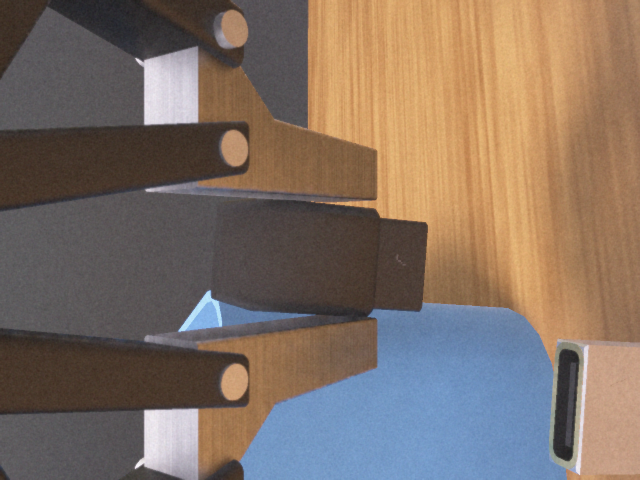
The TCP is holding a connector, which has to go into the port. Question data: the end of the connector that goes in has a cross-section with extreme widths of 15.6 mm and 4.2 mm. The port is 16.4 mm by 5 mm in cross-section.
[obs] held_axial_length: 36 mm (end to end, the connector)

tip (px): [420, 266]
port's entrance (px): [566, 404]
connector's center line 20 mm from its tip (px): [311, 258]
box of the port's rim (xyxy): [552, 347, 580, 464]
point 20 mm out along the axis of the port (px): [445, 401]
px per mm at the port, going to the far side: 4.2
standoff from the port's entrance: 14.8 mm
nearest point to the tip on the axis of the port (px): [478, 402]
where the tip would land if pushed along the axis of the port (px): [495, 272]

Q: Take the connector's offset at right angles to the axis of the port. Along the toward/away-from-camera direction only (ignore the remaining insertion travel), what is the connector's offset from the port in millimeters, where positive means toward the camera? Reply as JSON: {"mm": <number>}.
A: {"mm": -21.2}

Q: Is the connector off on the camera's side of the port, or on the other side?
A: the other side

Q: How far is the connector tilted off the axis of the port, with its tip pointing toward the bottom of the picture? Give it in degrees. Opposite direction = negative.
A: 0

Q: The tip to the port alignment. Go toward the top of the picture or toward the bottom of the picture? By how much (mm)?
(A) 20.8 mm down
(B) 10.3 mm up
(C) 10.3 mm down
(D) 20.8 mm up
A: A

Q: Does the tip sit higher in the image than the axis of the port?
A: yes
